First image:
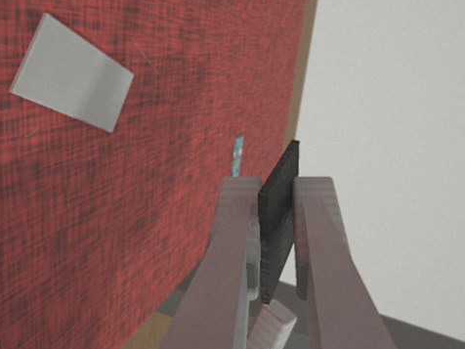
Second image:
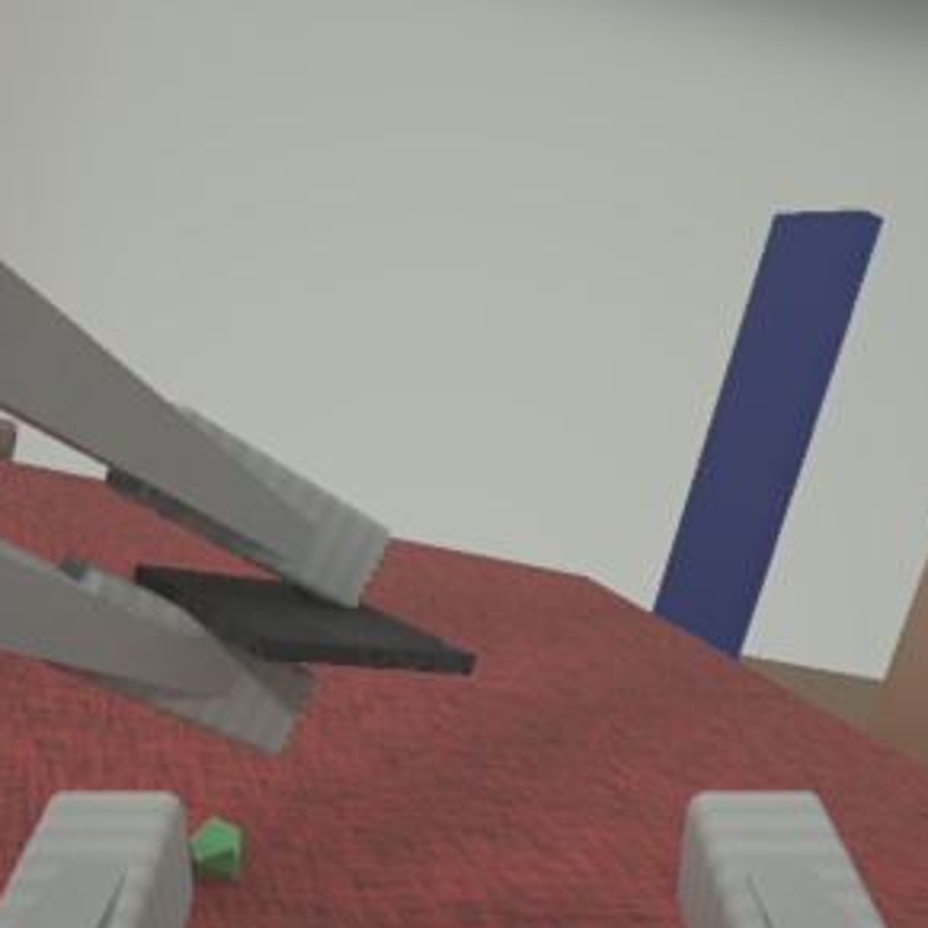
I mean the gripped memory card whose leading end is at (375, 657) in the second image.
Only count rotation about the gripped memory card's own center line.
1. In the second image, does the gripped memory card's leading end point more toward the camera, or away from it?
Toward

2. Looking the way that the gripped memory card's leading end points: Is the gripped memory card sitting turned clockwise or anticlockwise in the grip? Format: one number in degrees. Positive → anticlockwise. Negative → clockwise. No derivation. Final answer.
-18
